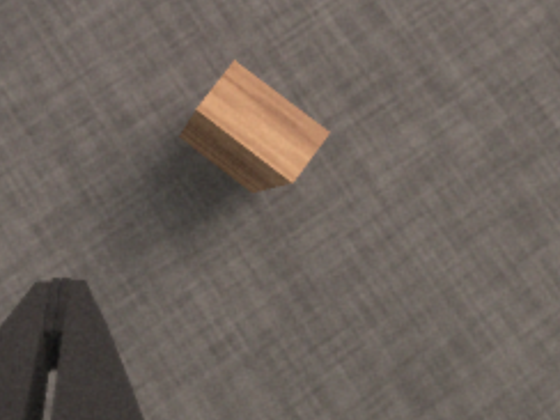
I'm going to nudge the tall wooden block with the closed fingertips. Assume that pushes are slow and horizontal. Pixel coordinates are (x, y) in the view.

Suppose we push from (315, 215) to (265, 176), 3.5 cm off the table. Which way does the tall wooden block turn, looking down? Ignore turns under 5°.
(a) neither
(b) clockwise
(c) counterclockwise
b
